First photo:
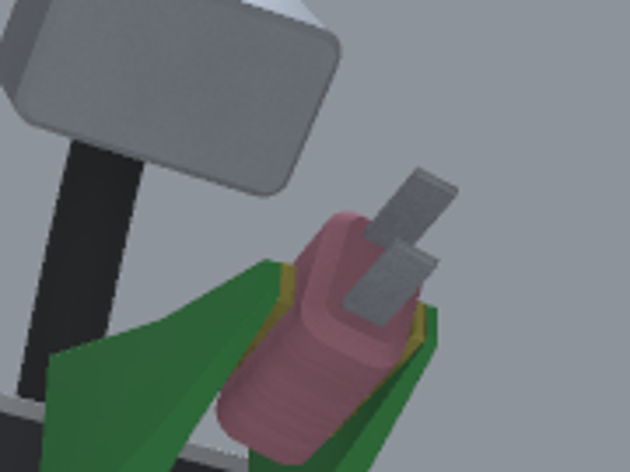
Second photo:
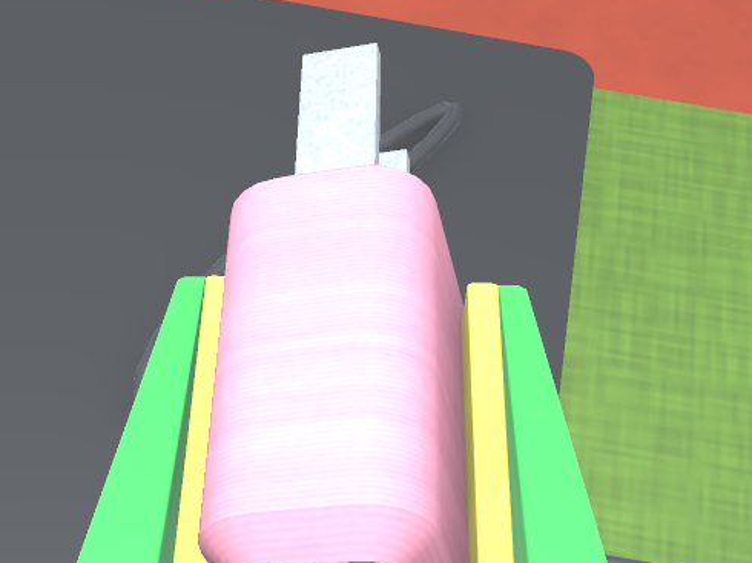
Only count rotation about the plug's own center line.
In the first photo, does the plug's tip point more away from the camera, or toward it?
Toward
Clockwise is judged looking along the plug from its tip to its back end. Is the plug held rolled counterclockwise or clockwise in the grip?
Clockwise
